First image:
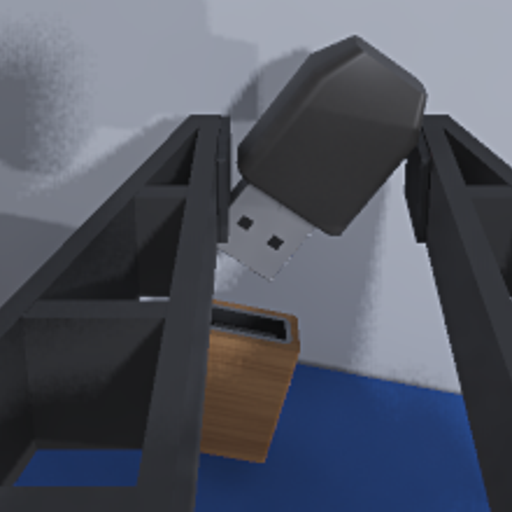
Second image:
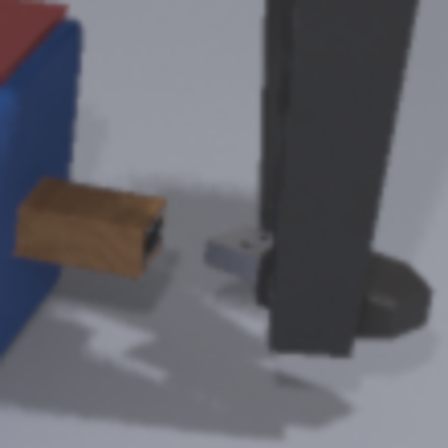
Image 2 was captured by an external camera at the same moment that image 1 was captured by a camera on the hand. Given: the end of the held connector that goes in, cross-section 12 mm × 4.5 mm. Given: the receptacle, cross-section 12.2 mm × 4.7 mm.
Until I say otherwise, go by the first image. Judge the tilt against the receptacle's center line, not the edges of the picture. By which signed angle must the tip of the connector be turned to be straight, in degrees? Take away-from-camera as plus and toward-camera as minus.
+5°

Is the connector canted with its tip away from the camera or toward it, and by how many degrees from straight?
Tip toward the camera, 5°

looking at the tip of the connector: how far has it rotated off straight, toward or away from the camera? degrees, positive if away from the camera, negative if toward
-5°

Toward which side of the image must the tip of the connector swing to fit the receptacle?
Right

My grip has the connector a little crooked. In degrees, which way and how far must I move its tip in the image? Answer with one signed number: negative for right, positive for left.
-21°

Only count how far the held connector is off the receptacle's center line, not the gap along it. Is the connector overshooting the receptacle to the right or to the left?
left

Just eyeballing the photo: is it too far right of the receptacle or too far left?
It's too far left.

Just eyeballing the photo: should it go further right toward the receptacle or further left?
It should go further right.
